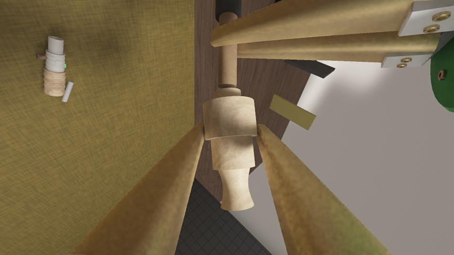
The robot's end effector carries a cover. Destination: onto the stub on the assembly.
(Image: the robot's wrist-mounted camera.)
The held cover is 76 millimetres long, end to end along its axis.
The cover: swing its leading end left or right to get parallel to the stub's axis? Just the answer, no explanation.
right
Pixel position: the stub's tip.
[227, 86]
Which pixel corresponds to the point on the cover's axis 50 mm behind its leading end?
[233, 165]
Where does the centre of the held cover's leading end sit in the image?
[227, 92]
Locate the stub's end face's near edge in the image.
[227, 83]
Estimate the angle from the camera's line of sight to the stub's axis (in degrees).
74°
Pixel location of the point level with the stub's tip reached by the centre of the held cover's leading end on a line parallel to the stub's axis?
[227, 86]
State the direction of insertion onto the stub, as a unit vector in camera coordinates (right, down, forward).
[0.02, -1.00, 0.06]
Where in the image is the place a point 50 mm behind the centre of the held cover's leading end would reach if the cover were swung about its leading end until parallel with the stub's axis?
[225, 164]
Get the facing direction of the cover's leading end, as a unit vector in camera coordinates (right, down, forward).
[-0.08, -0.99, 0.12]
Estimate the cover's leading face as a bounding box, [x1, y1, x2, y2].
[213, 87, 240, 96]
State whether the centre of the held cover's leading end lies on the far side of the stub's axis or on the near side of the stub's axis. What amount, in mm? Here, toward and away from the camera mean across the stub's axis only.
Can't tell exactly from this view: probably between 9.0 mm to the near side and 2.0 mm to the far side. I'd look again from closer, or from another side.
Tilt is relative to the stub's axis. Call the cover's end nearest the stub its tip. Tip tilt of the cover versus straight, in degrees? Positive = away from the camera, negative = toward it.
+3°
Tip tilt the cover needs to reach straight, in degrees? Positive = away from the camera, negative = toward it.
-3°
